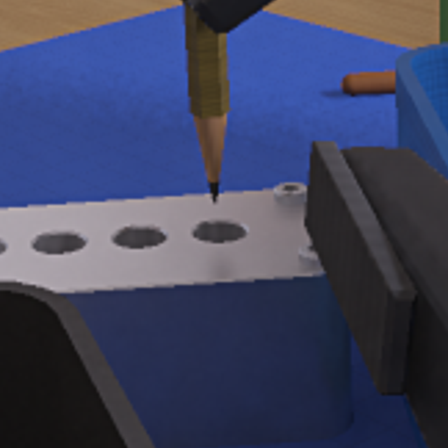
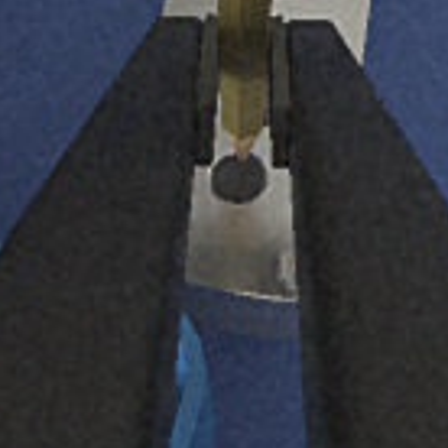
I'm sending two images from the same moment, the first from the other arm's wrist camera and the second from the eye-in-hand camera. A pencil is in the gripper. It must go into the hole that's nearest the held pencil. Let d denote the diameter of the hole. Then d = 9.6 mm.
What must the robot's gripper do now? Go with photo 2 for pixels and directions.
It's lined up and straight, so slide it straight in.
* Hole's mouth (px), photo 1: (219, 230)
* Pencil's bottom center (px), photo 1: (214, 202)
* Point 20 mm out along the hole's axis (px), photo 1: (214, 125)
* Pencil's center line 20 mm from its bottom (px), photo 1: (209, 95)
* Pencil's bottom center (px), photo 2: (242, 163)
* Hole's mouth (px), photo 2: (237, 177)
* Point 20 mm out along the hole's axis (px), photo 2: (237, 129)
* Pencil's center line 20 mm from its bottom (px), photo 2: (243, 111)
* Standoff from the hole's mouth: 5.2 mm
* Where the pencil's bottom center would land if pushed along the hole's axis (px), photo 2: (242, 175)
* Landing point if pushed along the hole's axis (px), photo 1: (216, 229)
